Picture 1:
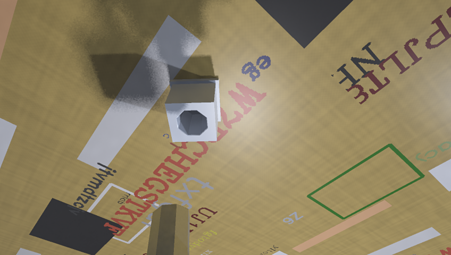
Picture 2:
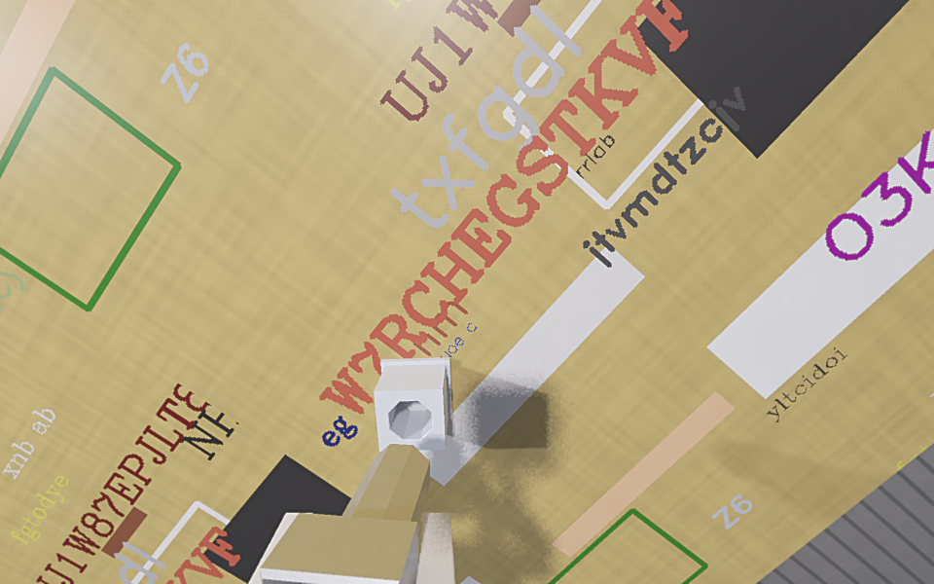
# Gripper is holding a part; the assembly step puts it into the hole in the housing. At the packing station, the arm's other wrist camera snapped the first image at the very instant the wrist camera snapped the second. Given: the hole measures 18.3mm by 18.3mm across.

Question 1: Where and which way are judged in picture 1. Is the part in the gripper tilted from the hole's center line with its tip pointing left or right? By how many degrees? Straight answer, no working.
7° left
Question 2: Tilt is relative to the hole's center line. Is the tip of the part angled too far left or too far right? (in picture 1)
Too far left
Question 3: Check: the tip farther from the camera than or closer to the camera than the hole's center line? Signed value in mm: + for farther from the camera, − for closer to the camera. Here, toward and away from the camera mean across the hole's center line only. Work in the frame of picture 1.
17.1
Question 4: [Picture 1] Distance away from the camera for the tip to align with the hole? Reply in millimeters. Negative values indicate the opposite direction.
-17.1
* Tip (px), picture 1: [171, 213]
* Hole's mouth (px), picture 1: [192, 123]
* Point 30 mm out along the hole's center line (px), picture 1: [185, 156]
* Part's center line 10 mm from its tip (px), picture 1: [170, 233]
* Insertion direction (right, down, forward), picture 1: [0.00, -0.59, 0.81]
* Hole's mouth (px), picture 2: [410, 421]
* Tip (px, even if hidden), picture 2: [402, 468]
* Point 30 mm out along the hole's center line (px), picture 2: [399, 466]
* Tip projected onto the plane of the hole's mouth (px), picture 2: [421, 386]
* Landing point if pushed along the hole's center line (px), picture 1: [186, 143]
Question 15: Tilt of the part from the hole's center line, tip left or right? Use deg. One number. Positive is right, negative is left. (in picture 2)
7
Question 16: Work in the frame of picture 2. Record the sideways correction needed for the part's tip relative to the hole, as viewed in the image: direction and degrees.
Left, 7°
